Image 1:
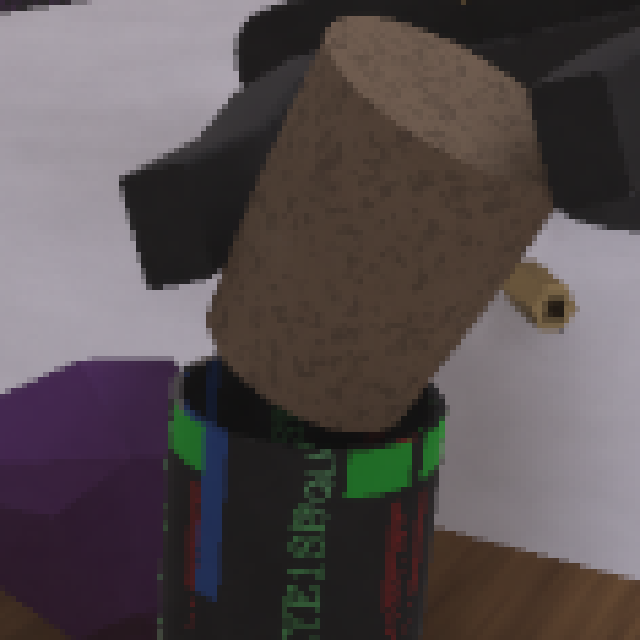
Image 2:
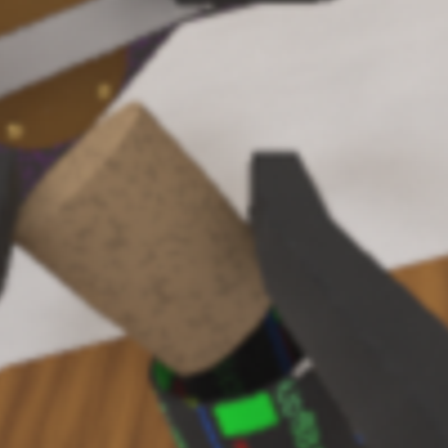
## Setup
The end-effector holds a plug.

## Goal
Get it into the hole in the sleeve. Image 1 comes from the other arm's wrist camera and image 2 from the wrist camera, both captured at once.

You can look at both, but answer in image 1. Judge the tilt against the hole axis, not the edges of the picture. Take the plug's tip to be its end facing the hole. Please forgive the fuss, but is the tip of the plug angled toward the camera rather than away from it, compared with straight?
No

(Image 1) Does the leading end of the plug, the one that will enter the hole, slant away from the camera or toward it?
away

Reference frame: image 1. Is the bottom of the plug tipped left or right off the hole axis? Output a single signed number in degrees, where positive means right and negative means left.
-22.1

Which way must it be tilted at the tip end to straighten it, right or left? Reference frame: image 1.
right
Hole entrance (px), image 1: (308, 395)
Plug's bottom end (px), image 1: (308, 357)
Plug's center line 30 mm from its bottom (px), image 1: (421, 158)
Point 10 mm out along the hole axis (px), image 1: (314, 319)
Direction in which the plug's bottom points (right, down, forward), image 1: [-0.43, 0.79, 0.44]
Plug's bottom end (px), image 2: (225, 313)
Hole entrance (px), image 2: (237, 345)
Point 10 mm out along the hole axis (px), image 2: (219, 299)
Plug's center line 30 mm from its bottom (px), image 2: (108, 202)
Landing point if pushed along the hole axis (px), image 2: (235, 339)
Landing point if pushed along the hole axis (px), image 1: (304, 401)

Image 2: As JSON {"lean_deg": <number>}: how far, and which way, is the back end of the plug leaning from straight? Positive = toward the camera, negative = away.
{"lean_deg": -6.1}

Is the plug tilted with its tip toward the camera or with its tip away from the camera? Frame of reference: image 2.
It's tilted 6.1° with its tip toward the camera.
